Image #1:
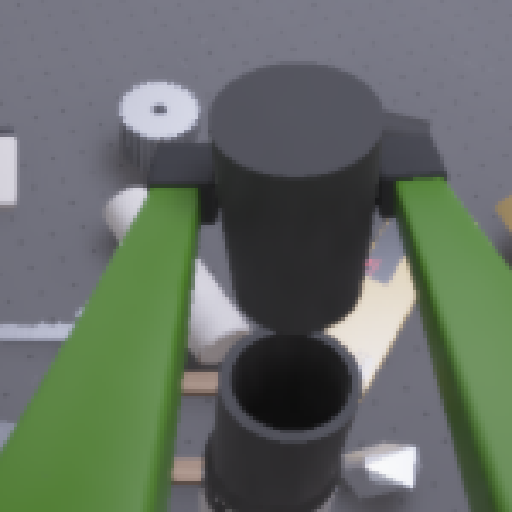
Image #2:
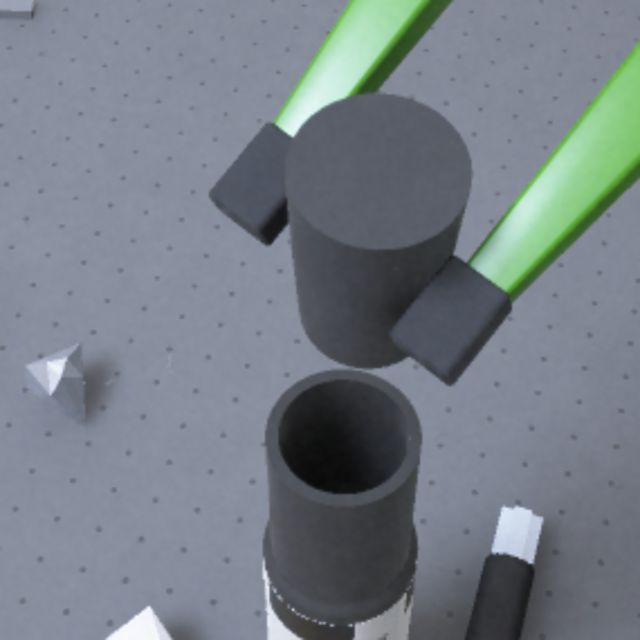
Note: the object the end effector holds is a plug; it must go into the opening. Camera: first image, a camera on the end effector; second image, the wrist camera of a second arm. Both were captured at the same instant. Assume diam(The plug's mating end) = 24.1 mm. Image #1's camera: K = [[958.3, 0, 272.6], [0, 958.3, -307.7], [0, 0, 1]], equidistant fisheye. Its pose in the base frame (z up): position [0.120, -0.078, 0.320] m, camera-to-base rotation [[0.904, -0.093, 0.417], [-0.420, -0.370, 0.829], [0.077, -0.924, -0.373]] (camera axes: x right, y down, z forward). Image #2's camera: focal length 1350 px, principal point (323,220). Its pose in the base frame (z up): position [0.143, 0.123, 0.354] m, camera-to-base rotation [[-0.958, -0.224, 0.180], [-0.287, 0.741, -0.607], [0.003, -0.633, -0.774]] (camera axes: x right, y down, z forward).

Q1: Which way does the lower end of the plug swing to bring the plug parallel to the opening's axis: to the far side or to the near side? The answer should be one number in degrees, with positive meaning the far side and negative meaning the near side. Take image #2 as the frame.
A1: -8
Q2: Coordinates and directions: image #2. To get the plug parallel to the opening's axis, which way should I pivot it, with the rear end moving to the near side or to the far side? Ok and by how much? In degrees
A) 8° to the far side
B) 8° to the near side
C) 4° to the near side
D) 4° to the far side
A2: A
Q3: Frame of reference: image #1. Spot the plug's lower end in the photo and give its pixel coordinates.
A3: (298,285)
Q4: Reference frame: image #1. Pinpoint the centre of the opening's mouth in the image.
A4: (291,380)
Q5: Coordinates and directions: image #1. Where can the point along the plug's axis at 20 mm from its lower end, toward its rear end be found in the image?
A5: (297,209)
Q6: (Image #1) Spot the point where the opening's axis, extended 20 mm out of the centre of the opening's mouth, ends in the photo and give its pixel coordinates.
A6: (301,335)
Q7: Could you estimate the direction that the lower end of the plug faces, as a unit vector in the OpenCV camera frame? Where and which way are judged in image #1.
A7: [0.02, 0.96, 0.28]
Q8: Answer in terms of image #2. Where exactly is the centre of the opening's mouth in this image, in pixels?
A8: (343,435)
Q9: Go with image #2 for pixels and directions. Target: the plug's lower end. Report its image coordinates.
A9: (366,307)
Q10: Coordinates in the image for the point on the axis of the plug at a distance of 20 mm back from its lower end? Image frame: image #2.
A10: (372,244)
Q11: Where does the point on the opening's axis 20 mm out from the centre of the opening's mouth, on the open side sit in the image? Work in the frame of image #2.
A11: (345,376)
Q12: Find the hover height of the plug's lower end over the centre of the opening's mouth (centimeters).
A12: 4.13 cm
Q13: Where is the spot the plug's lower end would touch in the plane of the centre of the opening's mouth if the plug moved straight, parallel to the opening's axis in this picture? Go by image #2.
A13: (360,437)
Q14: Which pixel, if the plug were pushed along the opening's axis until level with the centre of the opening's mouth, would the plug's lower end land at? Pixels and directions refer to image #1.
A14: (278,387)
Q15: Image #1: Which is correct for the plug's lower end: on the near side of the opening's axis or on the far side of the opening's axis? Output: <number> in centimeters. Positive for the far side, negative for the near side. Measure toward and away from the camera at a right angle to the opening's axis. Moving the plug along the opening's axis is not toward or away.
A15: -0.22
